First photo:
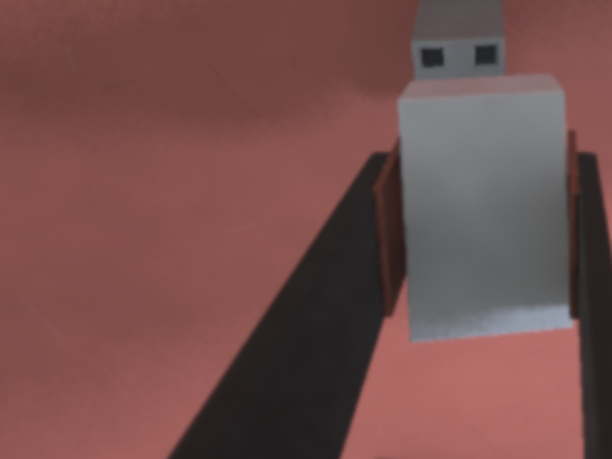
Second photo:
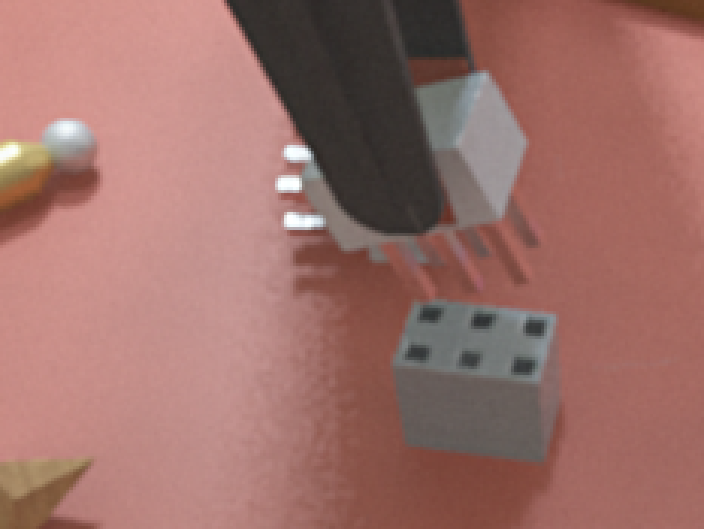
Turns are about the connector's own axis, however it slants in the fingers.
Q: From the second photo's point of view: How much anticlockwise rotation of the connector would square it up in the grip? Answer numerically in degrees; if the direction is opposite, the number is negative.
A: -2
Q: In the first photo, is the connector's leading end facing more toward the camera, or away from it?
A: Away
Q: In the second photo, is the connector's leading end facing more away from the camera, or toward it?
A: Away
